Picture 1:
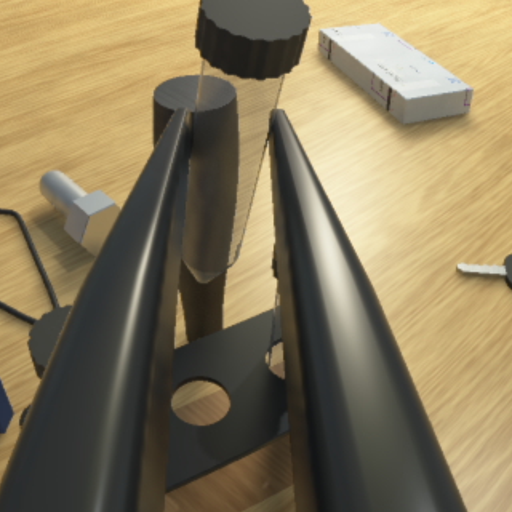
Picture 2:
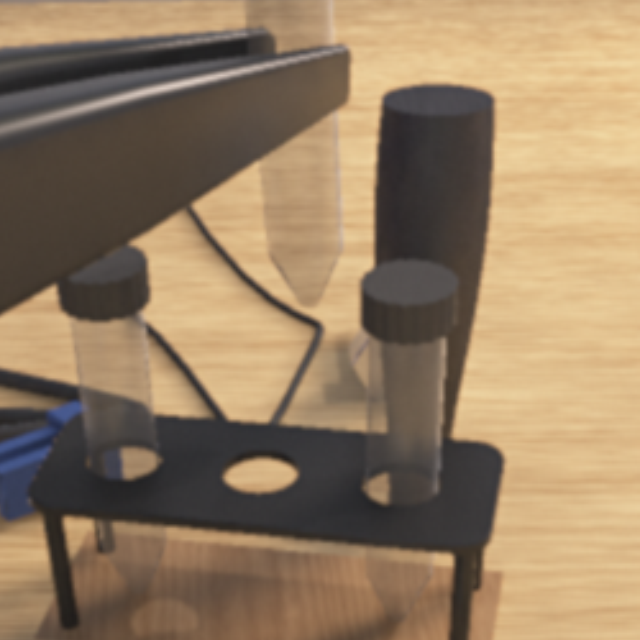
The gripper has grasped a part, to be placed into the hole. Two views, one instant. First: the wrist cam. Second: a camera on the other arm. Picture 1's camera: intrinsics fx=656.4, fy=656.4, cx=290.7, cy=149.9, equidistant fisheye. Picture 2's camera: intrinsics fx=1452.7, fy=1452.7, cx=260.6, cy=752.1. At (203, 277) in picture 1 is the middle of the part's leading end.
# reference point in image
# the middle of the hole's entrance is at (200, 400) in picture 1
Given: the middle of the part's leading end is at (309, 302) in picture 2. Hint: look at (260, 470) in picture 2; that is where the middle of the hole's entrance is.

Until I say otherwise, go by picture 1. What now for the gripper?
Tilt the part's rear end 5.3° left and 10.6° away from the camera, pivoting on its tip. Shift the part 0.8 mm left and 17.7 mm toward the camera. Then slide it straight in.
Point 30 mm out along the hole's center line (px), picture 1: (199, 338)
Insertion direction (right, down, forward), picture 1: [-0.10, 0.81, 0.58]
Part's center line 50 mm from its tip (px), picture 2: (294, 90)
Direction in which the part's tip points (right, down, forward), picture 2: [0.08, 0.56, 0.82]
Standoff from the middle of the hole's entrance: 34.6 mm
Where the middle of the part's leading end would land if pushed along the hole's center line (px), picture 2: (311, 438)
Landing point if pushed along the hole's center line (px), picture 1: (202, 352)
